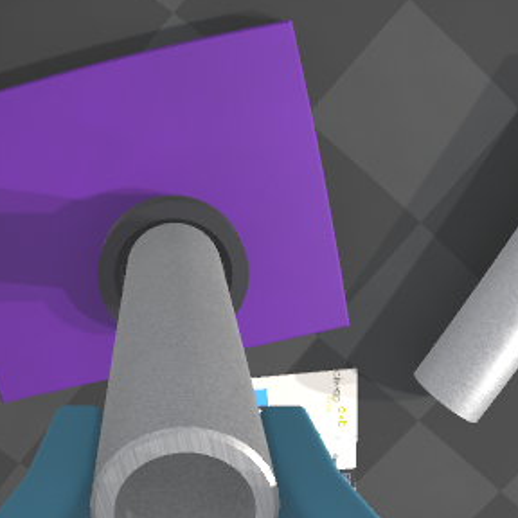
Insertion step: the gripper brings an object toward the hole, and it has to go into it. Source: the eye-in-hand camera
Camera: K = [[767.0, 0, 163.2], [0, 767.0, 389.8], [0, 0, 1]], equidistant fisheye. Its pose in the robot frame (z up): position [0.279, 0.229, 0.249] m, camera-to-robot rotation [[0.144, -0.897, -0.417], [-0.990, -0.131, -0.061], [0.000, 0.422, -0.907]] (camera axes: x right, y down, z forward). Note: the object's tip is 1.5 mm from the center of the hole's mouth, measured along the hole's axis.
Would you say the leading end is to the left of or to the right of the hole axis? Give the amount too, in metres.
0.000 m
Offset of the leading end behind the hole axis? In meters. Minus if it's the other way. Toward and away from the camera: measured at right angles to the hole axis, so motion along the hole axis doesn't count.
-0.003
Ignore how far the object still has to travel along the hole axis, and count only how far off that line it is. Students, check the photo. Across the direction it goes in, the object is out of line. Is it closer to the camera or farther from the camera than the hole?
Closer
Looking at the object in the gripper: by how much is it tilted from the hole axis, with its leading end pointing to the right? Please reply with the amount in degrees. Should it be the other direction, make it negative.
0.0
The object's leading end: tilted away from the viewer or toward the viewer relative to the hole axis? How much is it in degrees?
Toward, 0.3 degrees
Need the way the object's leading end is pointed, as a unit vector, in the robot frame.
[0.01, 0.00, -1.00]
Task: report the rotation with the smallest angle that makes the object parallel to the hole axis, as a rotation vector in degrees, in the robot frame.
[0, 0, 0]
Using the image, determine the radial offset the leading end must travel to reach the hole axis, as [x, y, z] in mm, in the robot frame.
[-2.9, -0.2, 0.0]
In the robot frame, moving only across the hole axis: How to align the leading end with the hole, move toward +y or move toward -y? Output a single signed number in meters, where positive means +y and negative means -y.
0.000
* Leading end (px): (174, 268)
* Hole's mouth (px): (173, 276)
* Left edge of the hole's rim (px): (120, 278)
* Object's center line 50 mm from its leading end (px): (176, 325)
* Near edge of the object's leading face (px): (172, 223)
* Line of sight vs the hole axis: 16.4 degrees
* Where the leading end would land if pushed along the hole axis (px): (174, 267)
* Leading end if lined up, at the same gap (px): (173, 277)
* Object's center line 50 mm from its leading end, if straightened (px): (176, 324)
